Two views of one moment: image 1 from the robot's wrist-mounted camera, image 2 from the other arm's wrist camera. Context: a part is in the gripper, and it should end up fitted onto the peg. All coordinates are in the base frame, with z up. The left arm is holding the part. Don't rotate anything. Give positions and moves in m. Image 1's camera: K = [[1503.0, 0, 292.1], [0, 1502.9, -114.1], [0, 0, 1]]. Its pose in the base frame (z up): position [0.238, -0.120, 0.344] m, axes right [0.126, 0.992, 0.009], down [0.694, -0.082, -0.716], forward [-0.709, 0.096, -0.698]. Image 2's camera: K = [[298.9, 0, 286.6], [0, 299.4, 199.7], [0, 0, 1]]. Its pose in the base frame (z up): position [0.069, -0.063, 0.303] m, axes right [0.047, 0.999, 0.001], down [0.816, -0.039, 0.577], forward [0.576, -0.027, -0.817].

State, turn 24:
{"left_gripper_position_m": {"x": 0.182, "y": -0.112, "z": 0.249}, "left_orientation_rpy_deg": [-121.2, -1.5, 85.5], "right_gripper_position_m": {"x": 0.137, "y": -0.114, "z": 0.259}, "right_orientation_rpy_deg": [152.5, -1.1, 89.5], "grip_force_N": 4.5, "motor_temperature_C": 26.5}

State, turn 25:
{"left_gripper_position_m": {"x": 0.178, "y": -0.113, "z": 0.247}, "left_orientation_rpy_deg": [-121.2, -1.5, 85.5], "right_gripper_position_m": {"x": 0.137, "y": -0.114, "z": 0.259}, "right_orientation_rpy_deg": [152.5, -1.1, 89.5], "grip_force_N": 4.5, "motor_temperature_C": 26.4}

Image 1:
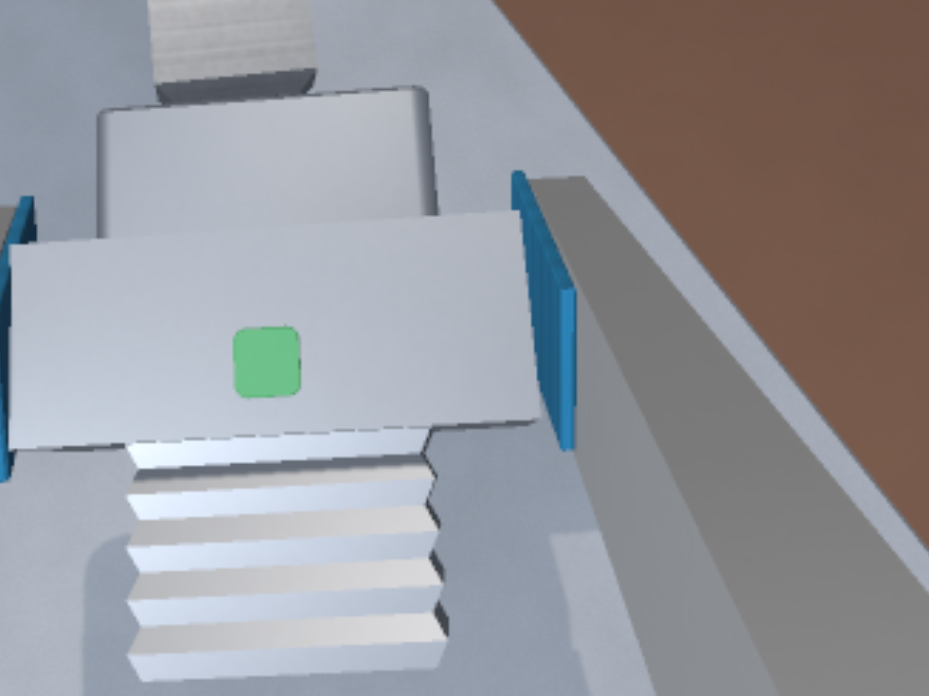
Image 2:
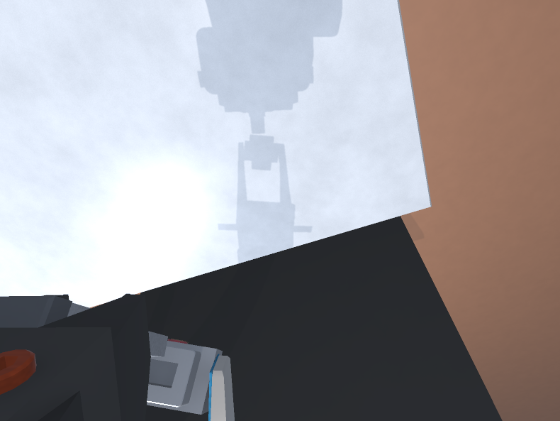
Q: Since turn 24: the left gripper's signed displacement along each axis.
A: {"x": -0.004, "y": -0.001, "z": -0.002}
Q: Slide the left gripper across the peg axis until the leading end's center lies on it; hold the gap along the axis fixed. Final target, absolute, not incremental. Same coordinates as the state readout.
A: {"x": 0.175, "y": -0.115, "z": 0.240}
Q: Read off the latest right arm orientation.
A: [152.5, -1.1, 89.5]
